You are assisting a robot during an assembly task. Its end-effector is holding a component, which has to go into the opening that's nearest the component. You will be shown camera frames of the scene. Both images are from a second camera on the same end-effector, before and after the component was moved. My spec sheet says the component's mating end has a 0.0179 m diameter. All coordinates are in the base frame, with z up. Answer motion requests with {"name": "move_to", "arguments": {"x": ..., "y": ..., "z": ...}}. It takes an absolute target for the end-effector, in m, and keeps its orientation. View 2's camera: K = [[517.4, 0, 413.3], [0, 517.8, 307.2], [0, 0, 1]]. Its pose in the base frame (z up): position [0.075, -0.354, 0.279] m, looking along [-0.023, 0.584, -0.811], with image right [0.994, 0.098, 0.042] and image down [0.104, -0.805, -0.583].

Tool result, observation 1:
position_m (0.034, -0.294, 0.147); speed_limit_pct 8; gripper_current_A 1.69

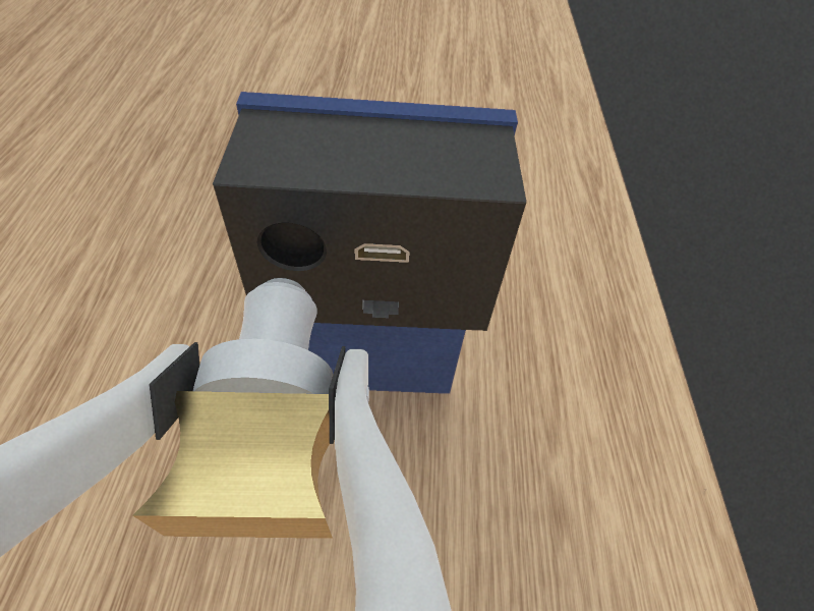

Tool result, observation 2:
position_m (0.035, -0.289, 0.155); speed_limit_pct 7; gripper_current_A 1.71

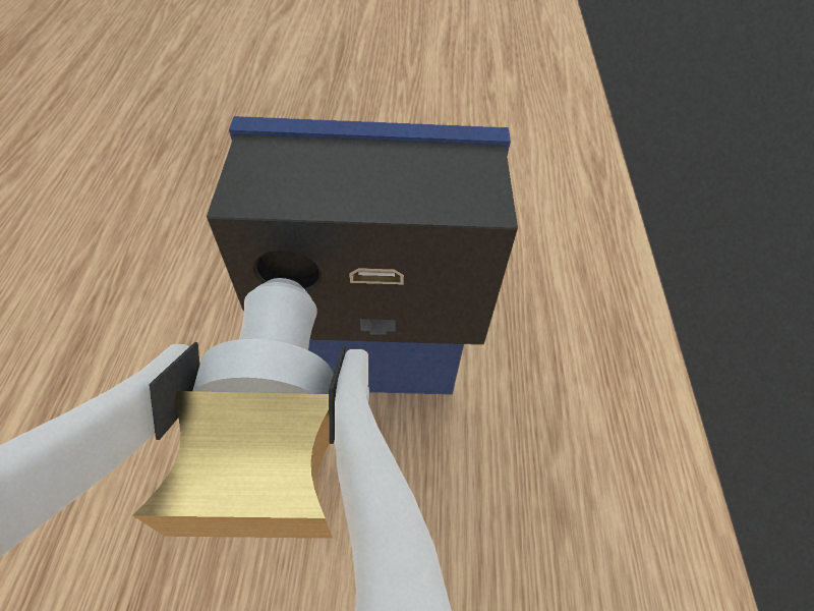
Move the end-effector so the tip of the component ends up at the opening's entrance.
{"name": "move_to", "arguments": {"x": 0.034, "y": -0.282, "z": 0.155}}

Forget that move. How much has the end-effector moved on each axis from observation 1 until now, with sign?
(0.001, 0.005, 0.008)

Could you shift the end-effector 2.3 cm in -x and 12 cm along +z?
{"name": "move_to", "arguments": {"x": 0.012, "y": -0.289, "z": 0.275}}
